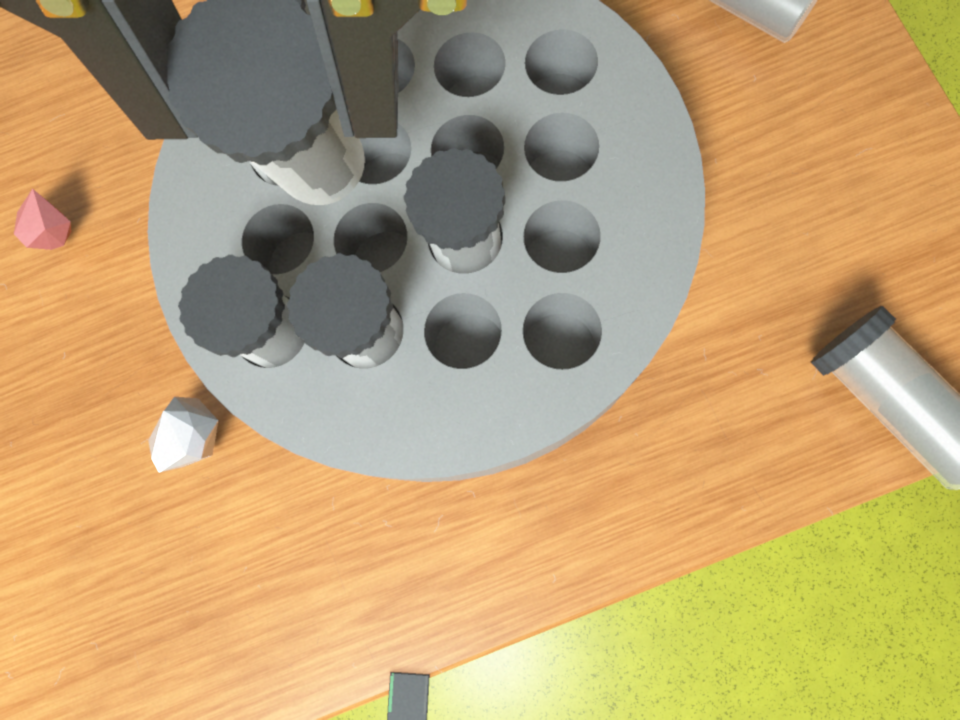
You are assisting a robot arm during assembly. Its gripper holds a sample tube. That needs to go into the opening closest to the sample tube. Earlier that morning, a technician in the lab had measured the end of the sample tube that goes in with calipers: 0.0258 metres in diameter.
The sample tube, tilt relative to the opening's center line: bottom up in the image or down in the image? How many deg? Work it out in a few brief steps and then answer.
Bottom at (319, 160)
50 mm back along its center line: (271, 99)
If it were straight, that would be at (249, 49)
The difference has a component of 47.2 px down in the image
At about 4.23 px/mm, that's 47.2 / 4.23 = 11.2 mm
Its top leans asin(11.2 / 50) = 13° that way, so its bottom points up in the image
Answer: Up, 13°

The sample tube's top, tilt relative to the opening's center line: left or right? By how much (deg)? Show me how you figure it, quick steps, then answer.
Bottom at (319, 160)
50 mm back along its center line: (271, 99)
If it were straight, that would be at (249, 49)
The difference has a component of 22.5 px right
At about 4.56 px/mm, that's 22.5 / 4.56 = 4.9 mm
Its top leans asin(4.9 / 50) = 6° that way, so its bottom points left
Answer: Right, 6°

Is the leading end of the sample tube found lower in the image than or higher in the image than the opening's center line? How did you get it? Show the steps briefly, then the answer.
Bottom at (319, 160), opening at (370, 238)
Gap along the axis ≈ 62.9 mm
Pushed straight in, it lands at (370, 240)
Its miss has a component of 2.3 px down in the image
Scale that way ≈ 2.54 px/mm
Offset = 2.3 / 2.54 = 0.9 mm
Answer: Lower
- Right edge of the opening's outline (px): (407, 237)
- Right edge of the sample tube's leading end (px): (360, 159)
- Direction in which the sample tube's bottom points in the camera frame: [-0.02, -0.03, 1.00]
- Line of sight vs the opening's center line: 25°
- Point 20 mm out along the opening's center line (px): (357, 216)
